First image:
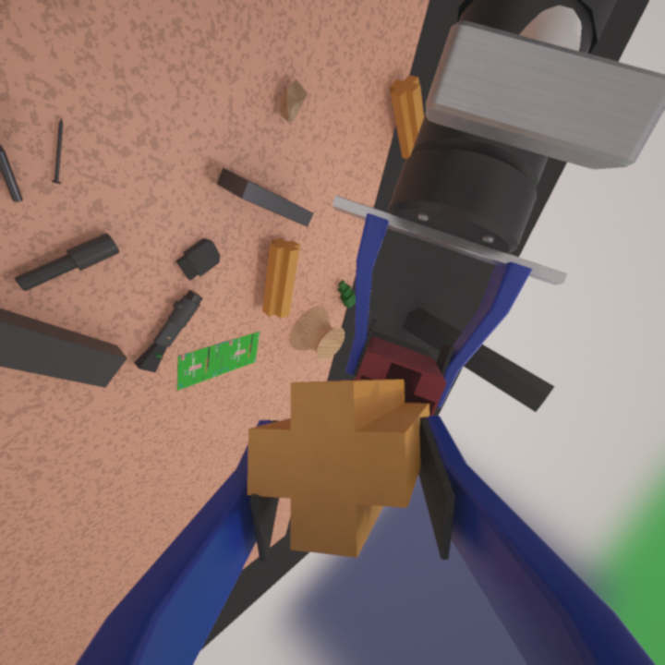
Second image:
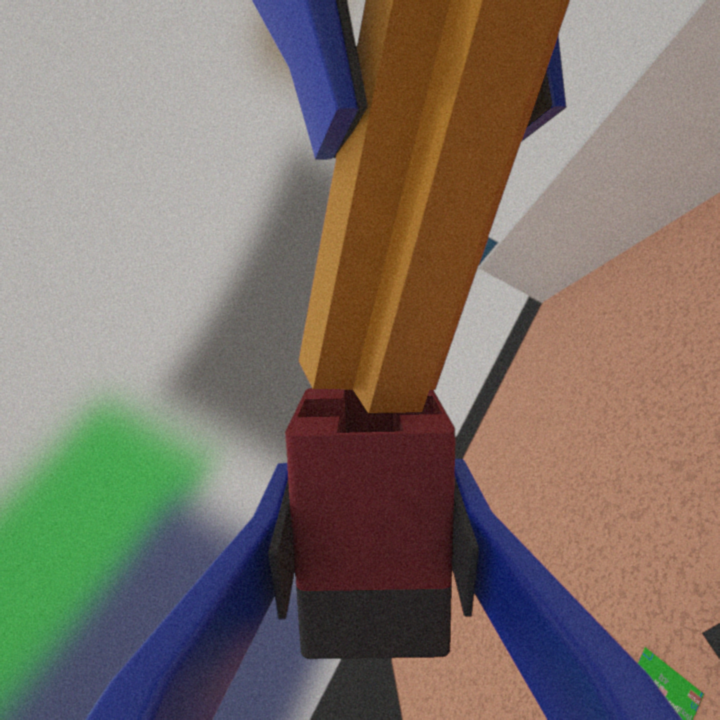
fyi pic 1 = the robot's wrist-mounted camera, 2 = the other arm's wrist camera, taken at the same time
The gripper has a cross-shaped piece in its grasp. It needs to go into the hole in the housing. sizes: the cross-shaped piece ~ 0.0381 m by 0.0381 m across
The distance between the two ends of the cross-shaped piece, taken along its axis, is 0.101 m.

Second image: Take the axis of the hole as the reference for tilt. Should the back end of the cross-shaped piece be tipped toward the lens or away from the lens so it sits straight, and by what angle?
Away from the lens, 12°

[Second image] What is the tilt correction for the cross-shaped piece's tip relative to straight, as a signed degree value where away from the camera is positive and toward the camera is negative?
-12°

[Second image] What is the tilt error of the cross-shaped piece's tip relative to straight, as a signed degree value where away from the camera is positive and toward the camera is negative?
+12°

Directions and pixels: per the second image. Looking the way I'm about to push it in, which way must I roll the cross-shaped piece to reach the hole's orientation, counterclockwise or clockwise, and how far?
Clockwise, 23°.

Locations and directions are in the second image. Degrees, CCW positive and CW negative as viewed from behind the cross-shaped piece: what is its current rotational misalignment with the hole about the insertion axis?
23°

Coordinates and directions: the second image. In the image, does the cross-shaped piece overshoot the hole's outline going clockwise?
No.

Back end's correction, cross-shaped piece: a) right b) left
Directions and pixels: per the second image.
b

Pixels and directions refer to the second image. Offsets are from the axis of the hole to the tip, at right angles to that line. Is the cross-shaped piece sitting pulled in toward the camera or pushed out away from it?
Pushed out away from the camera, 6.2 mm.
